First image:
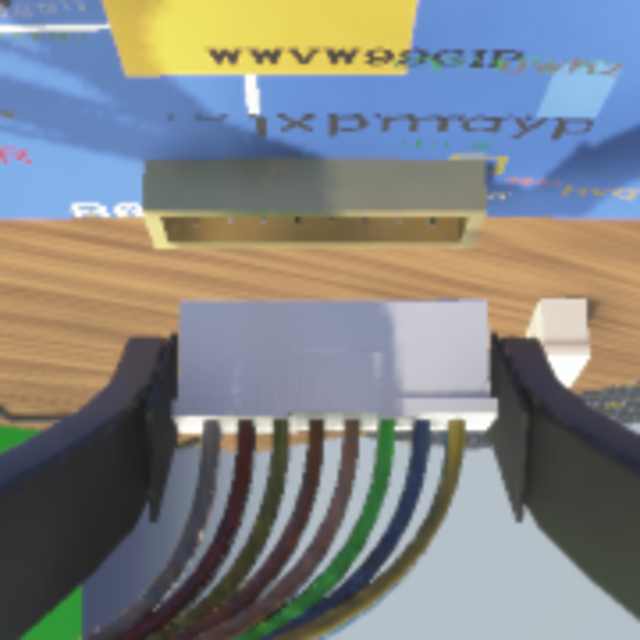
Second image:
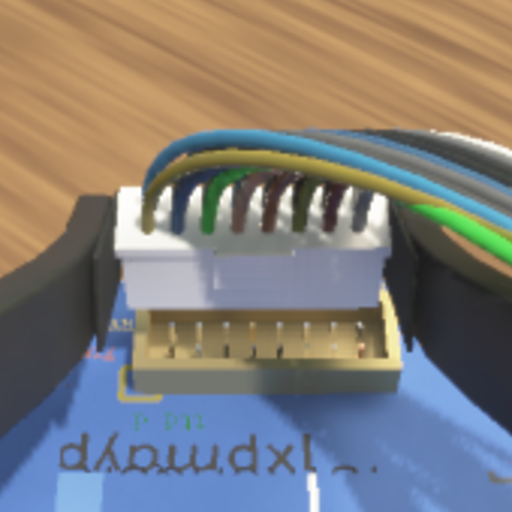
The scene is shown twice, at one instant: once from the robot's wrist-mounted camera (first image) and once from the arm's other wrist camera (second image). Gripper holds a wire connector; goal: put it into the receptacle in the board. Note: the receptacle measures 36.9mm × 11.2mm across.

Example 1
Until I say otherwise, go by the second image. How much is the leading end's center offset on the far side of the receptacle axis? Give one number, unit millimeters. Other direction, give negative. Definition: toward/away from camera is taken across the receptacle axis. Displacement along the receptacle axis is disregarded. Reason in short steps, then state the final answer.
The second image: leading end at (252, 280), receptacle at (266, 329)
The first image: leading end at (333, 310), receptacle at (314, 230)
Let g be the gap along the axis, d the offset away from the second image's camera, and s the offset to the right in the second image
s ≈ -2.3 mm
In the second image it looks 7.1 mm out along the axis: 0.6 g + 0.8 d + 0.01 s = 7.1
In the first image it looks 9.8 mm out along the axis: 0.96 g + 0.29 d - 0.01 s = 9.8
Solving: g = 9.7 mm, d = 1.6 mm
So: 1.6
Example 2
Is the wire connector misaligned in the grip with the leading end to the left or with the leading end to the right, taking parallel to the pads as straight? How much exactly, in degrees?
0 degrees
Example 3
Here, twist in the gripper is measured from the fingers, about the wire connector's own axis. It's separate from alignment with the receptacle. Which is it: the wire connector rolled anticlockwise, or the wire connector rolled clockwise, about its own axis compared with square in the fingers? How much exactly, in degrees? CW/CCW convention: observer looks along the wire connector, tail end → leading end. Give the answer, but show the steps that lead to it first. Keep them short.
Across its leading end, its midline runs from (130, 281) to (374, 280)
Square in the fingers, that would run from (130, 281) to (374, 280)
So it's rolled about 0°
So: 0 degrees
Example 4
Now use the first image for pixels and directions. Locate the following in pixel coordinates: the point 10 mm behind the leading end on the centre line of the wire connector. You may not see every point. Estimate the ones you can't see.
(333, 390)
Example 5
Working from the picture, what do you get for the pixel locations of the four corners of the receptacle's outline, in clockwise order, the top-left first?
(159, 217), (469, 217), (459, 243), (168, 243)
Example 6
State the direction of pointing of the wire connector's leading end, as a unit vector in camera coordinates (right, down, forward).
[-0.01, -0.98, 0.18]
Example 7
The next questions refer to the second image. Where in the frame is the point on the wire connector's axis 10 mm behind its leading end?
(252, 236)
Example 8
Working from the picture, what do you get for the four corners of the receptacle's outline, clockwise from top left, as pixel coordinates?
(148, 300), (382, 300), (388, 358), (145, 358)
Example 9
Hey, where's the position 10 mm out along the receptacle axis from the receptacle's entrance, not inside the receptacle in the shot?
(268, 288)
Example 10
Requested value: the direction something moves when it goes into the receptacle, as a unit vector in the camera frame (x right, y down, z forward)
[0.00, 0.66, 0.75]
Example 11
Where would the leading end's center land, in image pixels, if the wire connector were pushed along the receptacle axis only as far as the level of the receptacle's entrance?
(251, 320)
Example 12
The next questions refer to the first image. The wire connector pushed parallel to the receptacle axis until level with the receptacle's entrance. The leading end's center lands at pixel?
(332, 234)
